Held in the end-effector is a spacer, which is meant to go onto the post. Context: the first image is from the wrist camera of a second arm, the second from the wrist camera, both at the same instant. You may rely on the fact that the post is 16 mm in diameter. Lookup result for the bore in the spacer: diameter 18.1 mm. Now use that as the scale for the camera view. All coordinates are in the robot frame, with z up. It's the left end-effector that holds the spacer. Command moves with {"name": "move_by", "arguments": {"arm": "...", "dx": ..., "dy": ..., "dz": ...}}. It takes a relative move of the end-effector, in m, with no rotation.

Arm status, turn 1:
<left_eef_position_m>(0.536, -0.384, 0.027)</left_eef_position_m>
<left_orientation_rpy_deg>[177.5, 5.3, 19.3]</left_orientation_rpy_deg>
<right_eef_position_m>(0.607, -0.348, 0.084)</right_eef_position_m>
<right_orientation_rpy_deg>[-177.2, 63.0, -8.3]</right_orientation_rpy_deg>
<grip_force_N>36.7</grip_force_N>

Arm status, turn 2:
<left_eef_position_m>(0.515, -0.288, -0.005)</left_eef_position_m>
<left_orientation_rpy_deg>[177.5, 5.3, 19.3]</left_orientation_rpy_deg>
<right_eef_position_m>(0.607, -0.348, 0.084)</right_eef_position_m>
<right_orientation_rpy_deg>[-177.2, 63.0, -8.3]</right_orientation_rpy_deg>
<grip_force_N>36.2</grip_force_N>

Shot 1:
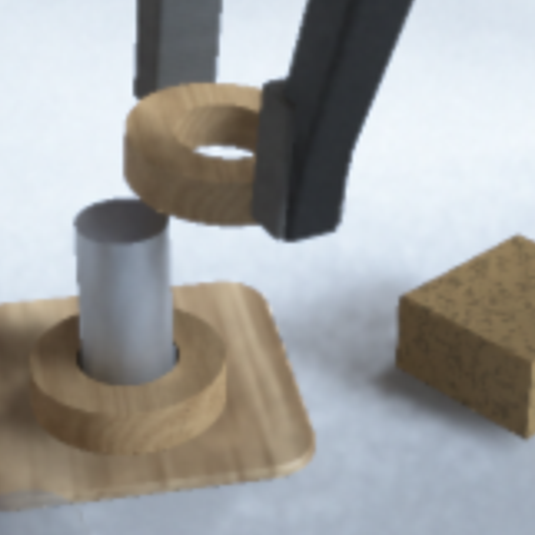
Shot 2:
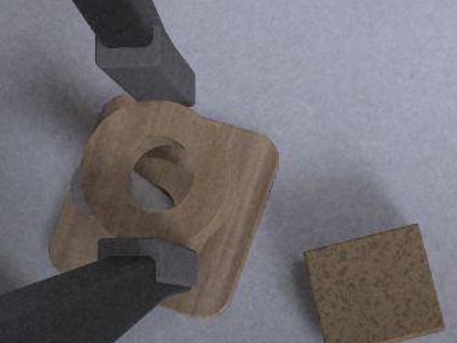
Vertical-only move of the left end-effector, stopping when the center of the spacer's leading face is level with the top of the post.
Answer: {"name": "move_by", "arguments": {"arm": "left", "dx": 0.000, "dy": 0.000, "dz": -0.004}}
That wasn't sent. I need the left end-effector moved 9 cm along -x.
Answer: {"name": "move_by", "arguments": {"arm": "left", "dx": -0.090, "dy": 0.000, "dz": 0.000}}
